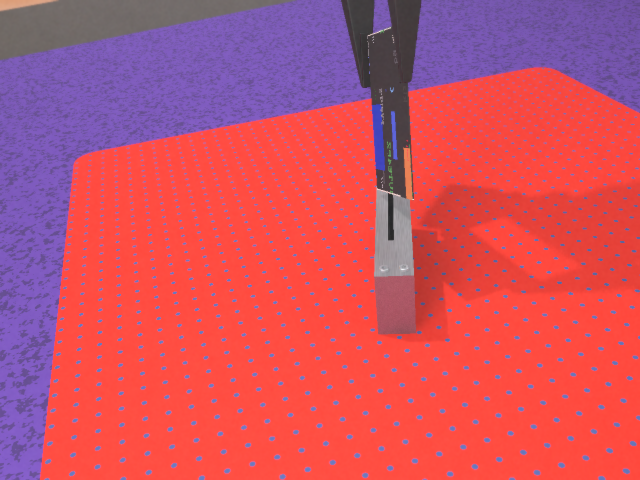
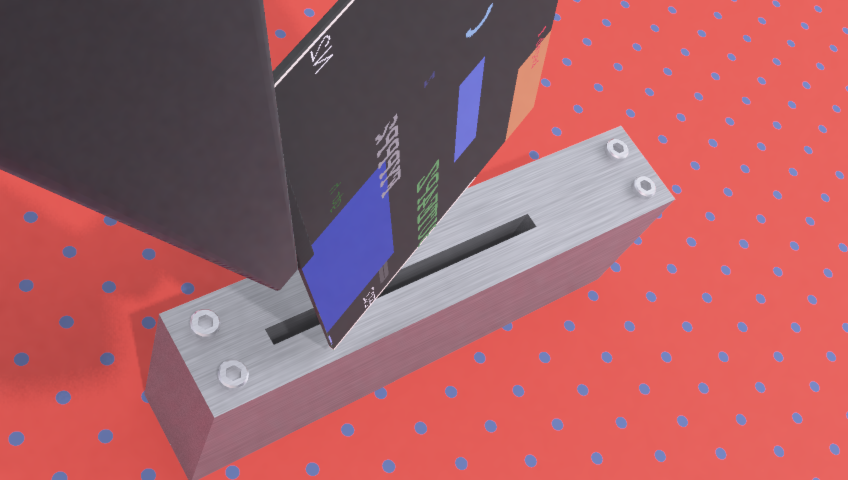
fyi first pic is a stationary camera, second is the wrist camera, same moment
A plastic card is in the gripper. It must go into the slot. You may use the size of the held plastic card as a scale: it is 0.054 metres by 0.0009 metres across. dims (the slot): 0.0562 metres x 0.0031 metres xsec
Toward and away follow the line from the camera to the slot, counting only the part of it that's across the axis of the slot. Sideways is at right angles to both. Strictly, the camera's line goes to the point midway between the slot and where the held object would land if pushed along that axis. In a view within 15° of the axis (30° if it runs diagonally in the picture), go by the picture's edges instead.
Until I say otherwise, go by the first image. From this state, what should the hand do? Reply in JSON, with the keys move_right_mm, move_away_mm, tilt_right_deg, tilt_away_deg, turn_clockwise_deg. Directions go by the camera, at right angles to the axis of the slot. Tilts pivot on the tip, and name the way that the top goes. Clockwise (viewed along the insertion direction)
{"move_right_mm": -2.4, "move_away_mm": 2.3, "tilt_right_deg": 1, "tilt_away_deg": -20, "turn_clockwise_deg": 21}
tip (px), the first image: [394, 194]
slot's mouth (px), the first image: [390, 213]
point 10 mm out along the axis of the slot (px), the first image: [389, 197]
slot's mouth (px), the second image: [410, 274]
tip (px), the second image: [435, 222]
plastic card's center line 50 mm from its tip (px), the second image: [440, 82]
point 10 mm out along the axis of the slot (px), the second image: [427, 247]
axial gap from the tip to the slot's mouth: 0.0127 m
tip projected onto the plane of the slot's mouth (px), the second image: [413, 258]
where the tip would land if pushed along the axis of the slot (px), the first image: [395, 215]
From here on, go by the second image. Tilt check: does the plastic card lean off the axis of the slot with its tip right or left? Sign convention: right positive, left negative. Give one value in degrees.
9.4
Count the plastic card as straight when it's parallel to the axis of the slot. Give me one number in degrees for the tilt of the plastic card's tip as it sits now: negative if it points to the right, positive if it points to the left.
-9.4°
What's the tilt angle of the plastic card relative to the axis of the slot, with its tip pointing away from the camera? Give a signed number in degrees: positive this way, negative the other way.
18.3
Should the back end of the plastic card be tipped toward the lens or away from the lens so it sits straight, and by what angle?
Away from the lens, 18.3°
